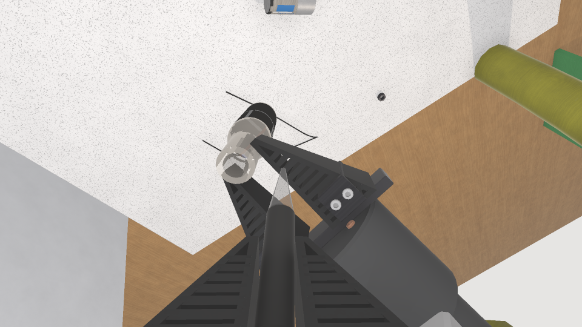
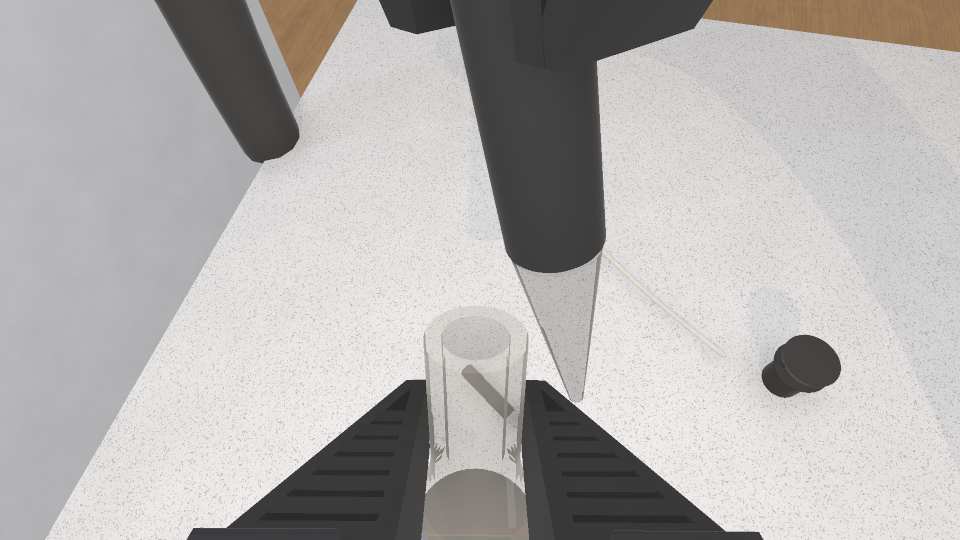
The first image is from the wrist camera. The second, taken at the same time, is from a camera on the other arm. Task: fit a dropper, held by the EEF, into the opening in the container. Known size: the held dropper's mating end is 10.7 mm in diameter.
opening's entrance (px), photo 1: x=235, y=165
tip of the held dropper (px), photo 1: x=283, y=169
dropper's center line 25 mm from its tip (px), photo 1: x=281, y=203
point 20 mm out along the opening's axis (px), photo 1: x=227, y=180
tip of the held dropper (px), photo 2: x=576, y=396
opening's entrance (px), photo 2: x=475, y=336
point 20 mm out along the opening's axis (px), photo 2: x=476, y=242
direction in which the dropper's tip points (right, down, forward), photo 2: [0.21, 0.72, 0.66]
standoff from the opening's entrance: 3.0 mm
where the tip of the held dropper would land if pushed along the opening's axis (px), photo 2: x=574, y=410
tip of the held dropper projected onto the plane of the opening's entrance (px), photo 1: x=283, y=167
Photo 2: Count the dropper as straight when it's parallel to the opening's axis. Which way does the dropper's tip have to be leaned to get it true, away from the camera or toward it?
Toward
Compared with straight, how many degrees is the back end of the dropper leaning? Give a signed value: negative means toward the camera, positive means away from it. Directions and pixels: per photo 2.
-11.8°
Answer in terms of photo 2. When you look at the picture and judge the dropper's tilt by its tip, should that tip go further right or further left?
The tip should go further left.
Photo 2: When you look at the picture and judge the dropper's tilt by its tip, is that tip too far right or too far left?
The tip is too far right.
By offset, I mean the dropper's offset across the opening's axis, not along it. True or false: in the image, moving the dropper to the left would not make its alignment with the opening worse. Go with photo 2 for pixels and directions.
True
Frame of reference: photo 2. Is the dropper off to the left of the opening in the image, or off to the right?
It's off to the right.
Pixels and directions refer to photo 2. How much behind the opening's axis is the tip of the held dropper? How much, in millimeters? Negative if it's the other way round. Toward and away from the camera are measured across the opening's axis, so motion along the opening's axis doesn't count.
-15.9
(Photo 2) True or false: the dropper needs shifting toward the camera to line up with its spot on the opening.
False
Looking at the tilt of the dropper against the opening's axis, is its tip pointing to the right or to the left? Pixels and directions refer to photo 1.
left
